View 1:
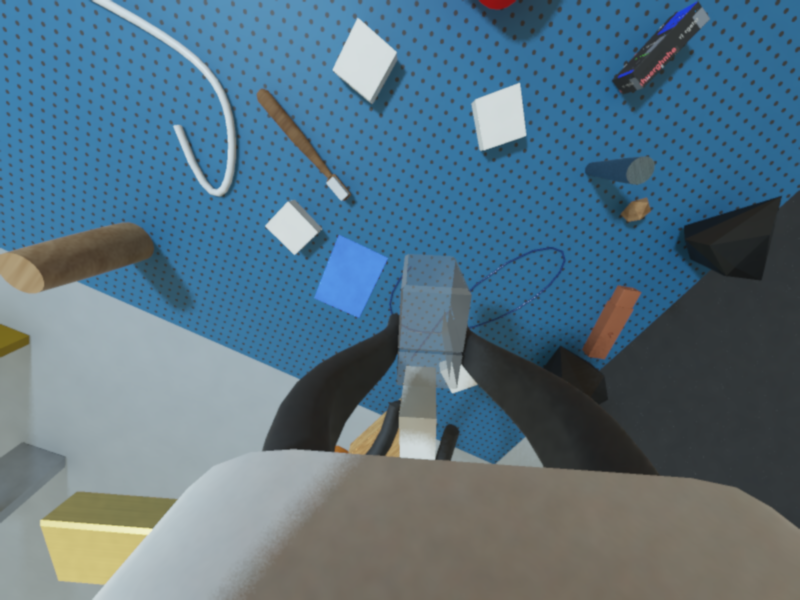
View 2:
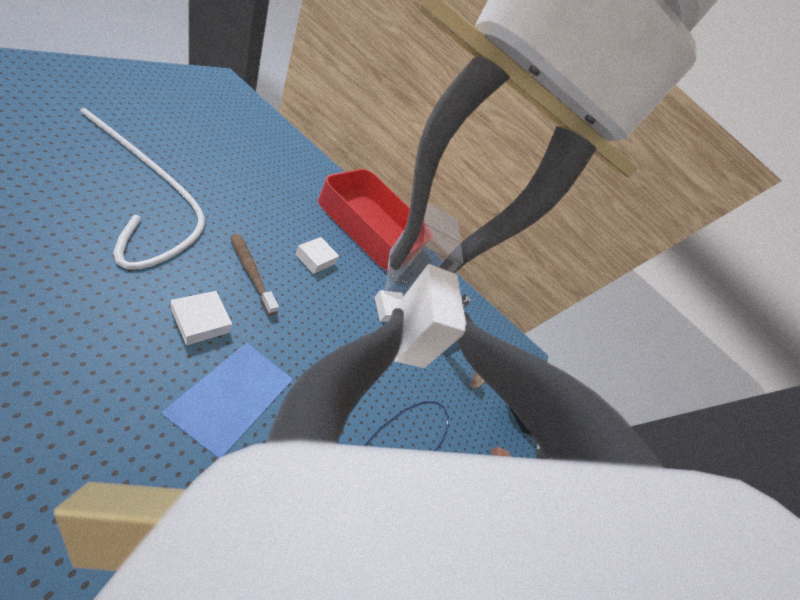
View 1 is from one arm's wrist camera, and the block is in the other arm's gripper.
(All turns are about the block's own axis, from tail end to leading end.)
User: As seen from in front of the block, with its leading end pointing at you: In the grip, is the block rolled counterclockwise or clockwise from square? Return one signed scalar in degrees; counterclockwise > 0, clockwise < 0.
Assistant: +25
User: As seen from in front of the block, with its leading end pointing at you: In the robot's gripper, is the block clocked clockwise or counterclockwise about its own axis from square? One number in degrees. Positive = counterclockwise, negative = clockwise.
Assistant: +25
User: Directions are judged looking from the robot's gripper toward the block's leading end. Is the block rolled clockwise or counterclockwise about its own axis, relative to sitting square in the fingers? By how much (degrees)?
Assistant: Clockwise, 25°
